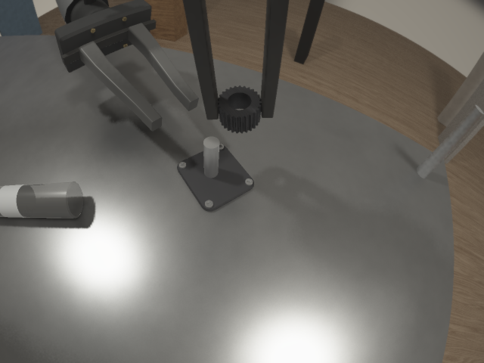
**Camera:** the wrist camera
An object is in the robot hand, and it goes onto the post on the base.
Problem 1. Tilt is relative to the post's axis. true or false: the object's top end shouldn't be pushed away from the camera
false

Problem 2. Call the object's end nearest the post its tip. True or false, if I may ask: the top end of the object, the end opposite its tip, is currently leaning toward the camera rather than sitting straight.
True

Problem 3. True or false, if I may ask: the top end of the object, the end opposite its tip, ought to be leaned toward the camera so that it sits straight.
False

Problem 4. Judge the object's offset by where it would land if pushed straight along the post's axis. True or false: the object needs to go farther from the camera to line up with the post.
False

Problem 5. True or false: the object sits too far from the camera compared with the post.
True

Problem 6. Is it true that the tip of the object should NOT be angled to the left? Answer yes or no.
no

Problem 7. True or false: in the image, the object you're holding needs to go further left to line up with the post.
True
